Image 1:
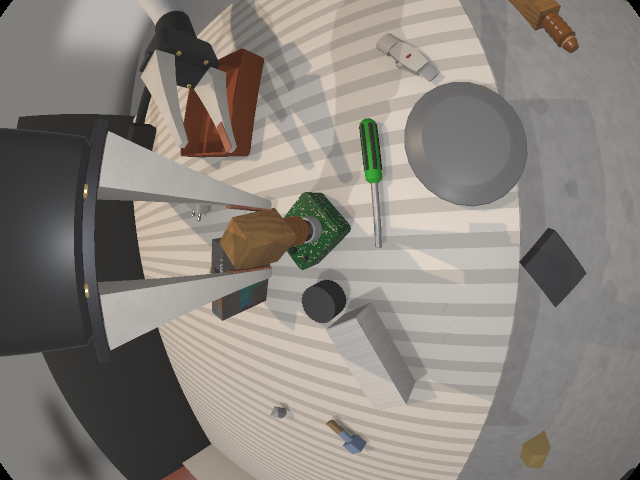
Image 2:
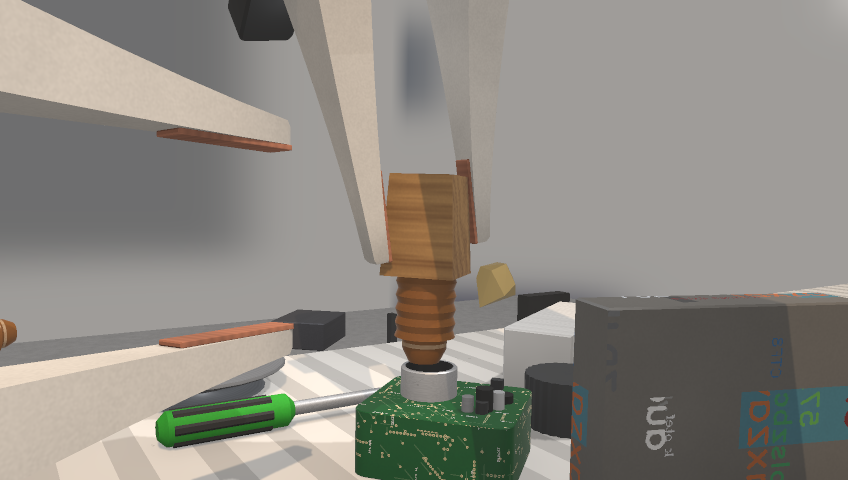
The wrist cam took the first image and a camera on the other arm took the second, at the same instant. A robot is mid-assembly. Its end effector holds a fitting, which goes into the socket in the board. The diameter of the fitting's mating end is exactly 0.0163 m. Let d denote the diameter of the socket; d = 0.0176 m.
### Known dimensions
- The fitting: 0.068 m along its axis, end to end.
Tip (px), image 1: (303, 228)
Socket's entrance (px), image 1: (303, 230)
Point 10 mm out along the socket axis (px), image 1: (296, 232)
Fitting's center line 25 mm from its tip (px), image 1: (282, 233)
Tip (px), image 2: (423, 360)
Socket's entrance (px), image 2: (429, 365)
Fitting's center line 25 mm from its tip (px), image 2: (426, 293)
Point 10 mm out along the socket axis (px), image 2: (429, 338)
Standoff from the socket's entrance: 1.7 mm
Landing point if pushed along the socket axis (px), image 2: (423, 365)
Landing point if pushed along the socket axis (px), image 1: (305, 228)

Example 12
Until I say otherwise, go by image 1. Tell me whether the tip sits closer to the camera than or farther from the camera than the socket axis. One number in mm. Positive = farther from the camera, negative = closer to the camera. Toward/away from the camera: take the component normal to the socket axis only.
-1.5

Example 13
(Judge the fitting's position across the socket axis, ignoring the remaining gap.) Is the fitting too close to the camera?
Yes.

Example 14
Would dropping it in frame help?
Yes

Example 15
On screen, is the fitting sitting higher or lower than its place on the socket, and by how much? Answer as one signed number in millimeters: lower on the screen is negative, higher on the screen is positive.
+1.4 mm

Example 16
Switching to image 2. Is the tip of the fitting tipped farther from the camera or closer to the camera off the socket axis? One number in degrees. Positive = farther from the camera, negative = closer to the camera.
0
